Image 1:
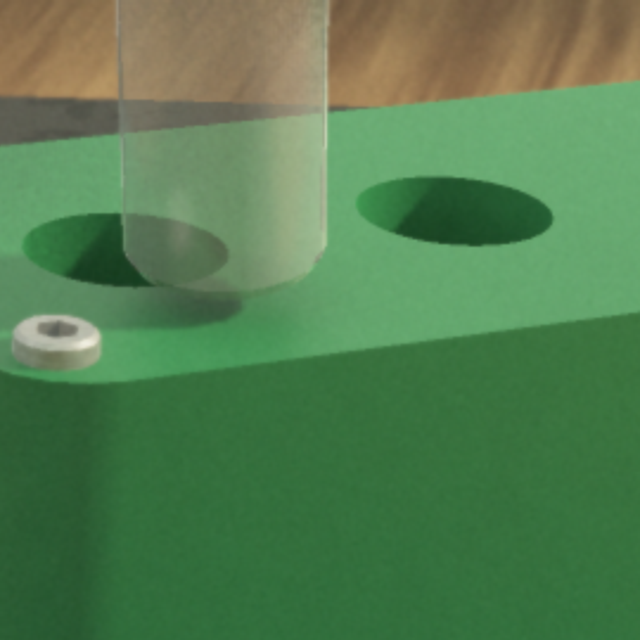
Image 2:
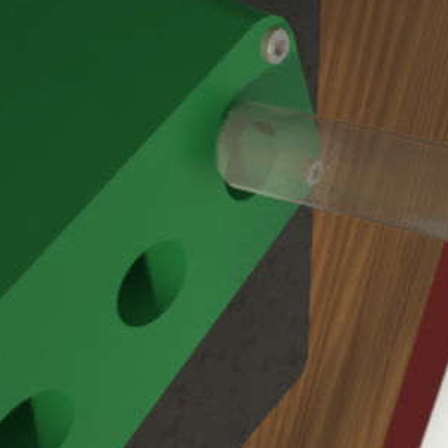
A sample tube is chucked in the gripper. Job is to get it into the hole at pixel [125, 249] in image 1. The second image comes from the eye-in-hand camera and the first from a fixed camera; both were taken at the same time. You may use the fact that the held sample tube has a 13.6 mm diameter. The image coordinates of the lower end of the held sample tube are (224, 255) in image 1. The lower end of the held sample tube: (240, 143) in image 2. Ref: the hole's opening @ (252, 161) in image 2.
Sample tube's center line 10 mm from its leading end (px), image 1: (223, 118)
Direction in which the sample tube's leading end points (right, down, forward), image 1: [0.01, 0.78, 0.63]
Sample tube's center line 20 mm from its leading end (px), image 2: (357, 171)
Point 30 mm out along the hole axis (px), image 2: (409, 227)
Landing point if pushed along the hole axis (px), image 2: (226, 138)
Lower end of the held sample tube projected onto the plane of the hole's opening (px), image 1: (222, 291)

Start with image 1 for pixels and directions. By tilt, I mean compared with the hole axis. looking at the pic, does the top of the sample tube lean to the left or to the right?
left

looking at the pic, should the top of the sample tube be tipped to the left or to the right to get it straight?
right

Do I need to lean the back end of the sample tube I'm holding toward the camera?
No.

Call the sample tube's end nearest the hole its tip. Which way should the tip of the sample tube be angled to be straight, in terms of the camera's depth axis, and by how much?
Toward the camera, 8°

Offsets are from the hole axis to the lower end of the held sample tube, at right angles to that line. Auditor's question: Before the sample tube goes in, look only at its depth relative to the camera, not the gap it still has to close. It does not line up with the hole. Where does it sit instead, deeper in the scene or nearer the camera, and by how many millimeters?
Nearer the camera, 7.0 mm

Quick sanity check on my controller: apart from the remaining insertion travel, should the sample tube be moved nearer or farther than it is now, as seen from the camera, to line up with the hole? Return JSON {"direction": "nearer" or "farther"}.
{"direction": "farther"}
